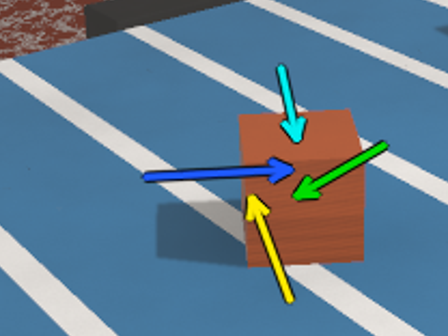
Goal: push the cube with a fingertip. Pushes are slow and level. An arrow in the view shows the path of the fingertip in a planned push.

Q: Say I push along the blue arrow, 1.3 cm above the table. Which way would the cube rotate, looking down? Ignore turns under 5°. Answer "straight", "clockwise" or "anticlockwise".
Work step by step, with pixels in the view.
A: The push goes from (146, 177) to (289, 169).
In the view, it goes mostly right.
The center of mass is at (299, 186). Projected to the push's height, it's at (299, 193).
The push's line passes above the center of mass.
Pushing right, above the center of mass, turns it clockwise.
Answer: clockwise
